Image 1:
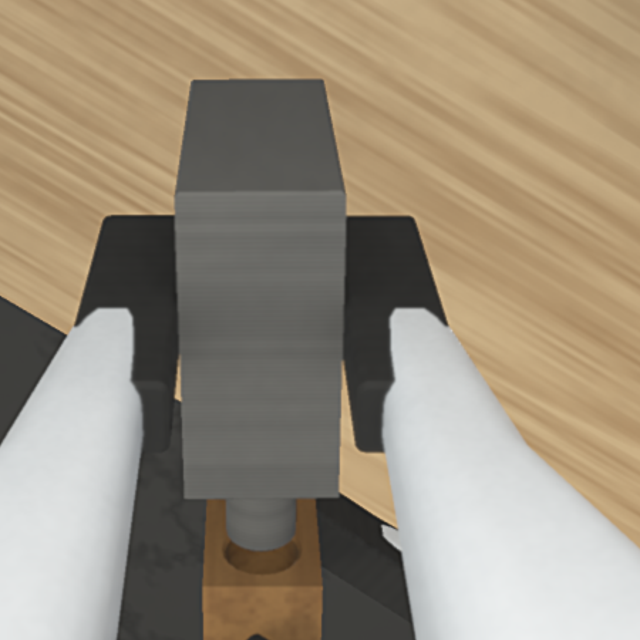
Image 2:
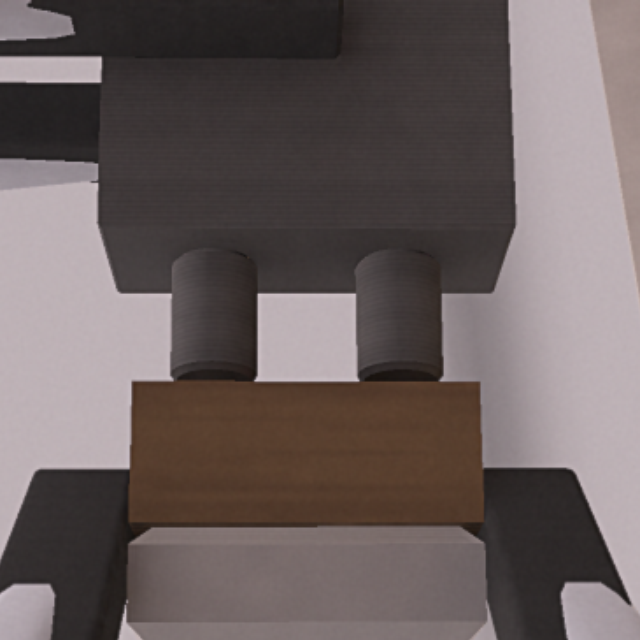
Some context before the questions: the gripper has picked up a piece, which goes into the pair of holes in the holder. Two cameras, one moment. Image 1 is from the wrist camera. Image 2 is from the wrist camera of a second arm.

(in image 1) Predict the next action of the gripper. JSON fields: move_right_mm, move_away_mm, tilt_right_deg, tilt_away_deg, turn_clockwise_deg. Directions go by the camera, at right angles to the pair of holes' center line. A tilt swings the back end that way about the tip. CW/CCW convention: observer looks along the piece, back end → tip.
{"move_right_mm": 0.1, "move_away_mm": -0.2, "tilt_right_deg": 1, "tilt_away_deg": 0, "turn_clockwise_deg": 0}
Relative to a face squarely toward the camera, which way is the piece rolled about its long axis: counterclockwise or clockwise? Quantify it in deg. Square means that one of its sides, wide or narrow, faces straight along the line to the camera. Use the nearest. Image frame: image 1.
0.4° counterclockwise
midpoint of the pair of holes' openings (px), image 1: [261, 504]
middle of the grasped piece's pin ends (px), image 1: [260, 488]
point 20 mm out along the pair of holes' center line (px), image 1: [262, 366]
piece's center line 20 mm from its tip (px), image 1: [259, 349]
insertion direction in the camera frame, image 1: [0.00, 0.92, 0.40]
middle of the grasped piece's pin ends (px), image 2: [307, 381]
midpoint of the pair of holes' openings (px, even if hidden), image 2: [305, 403]
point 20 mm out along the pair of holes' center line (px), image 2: [304, 207]
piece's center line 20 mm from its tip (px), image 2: [306, 187]
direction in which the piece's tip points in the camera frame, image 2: [0.01, 0.97, -0.23]
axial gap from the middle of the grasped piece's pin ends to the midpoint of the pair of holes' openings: 2 mm
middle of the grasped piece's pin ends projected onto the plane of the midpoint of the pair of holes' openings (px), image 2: [307, 404]
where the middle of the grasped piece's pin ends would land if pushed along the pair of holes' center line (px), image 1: [260, 503]
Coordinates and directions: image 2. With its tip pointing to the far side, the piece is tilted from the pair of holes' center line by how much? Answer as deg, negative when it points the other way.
-0.5
